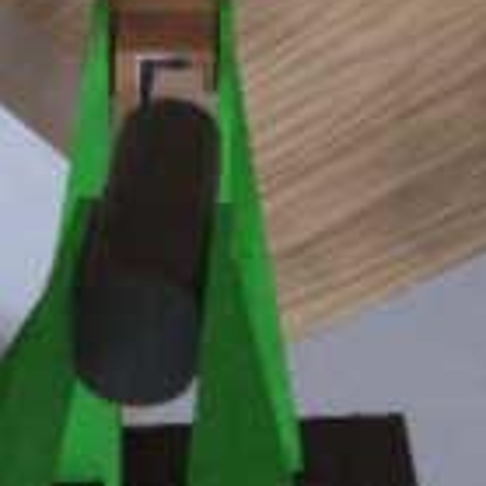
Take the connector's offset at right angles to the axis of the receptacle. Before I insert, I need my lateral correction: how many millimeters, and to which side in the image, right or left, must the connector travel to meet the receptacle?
1.9 mm, left
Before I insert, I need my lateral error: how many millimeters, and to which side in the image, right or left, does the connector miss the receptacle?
1.9 mm, right
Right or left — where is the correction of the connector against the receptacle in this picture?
Left
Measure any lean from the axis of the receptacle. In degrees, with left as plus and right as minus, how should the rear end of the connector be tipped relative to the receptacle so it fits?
-6°
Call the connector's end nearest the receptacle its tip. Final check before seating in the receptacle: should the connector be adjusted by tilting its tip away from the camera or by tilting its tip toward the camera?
It should be adjusted by tilting its tip 2° toward the camera.
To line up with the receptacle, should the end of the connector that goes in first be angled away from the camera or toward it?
toward
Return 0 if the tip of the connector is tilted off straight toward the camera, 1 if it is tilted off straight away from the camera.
1
